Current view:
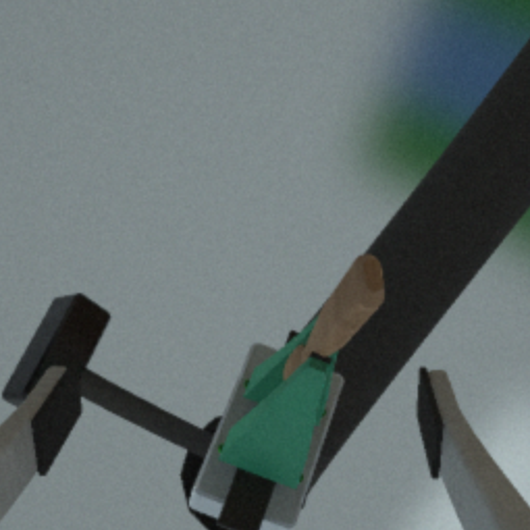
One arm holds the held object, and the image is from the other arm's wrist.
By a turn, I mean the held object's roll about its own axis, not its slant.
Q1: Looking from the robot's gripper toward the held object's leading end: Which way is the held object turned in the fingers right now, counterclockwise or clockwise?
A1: clockwise
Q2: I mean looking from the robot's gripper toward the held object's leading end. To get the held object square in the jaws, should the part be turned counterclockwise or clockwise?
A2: counterclockwise
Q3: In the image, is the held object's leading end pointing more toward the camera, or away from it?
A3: toward
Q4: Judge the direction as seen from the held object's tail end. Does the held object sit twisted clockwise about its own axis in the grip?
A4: yes
